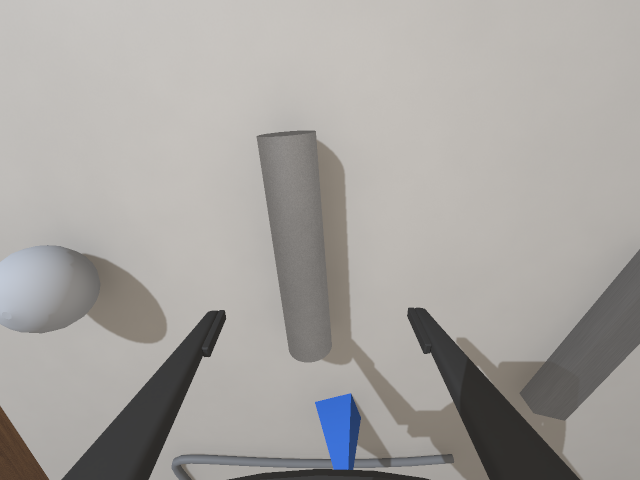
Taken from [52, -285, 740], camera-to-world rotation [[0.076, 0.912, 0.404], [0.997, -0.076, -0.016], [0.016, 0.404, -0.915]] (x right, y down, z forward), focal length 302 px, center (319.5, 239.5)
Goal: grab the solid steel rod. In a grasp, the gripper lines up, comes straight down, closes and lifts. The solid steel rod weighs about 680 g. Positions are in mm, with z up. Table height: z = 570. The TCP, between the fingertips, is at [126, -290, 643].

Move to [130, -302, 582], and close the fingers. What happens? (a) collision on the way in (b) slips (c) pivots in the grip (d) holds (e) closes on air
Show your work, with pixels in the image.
Open fingertips: [234, 255] and [356, 254]
Their height above the table: 12 mm
Way in: clear.
The fingers overlap it by 17 mm from their tips.
Width at the pads: 29 mm
Once gripped, the pads press on it head-on.
Weight: about 680 g
Center of mass: [300, 256], 1 mm horizontally from the middle of where it's gripped
The pads can hold that.
Answer: d

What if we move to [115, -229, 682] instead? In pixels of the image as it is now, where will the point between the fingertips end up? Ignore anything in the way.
[552, 354]

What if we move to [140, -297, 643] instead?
[303, 342]

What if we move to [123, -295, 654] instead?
[301, 326]

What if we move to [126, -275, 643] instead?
[355, 309]

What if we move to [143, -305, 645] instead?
[284, 352]

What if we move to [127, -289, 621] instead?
[318, 283]

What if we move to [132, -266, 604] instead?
[363, 272]
